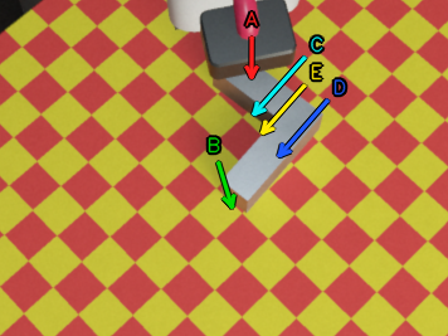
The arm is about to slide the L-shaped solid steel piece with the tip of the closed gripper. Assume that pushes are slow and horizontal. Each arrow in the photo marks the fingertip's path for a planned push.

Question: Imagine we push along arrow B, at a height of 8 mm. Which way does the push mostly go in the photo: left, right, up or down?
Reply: down

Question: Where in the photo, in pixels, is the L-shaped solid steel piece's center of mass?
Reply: [264, 127]

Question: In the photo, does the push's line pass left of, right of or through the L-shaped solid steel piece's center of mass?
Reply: Left of it

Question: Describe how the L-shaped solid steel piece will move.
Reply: It slides, and turns counterclockwise by about 15° (seen from above).
